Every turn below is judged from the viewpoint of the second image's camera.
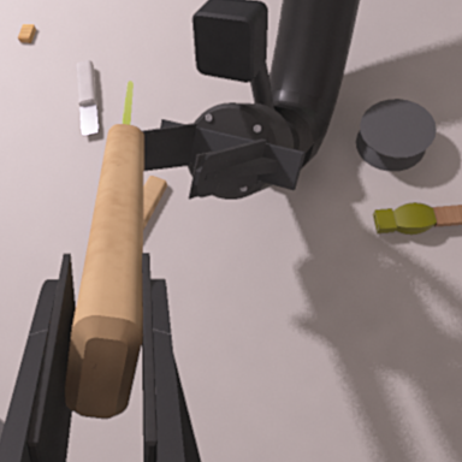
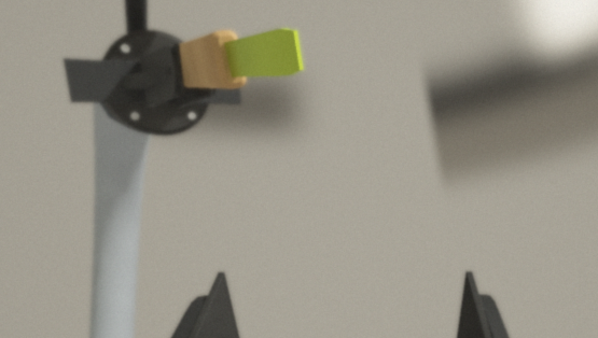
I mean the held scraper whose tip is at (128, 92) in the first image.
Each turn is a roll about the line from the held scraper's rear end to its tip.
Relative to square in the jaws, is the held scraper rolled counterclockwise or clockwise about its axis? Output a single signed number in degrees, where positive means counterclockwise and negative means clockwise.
9.1
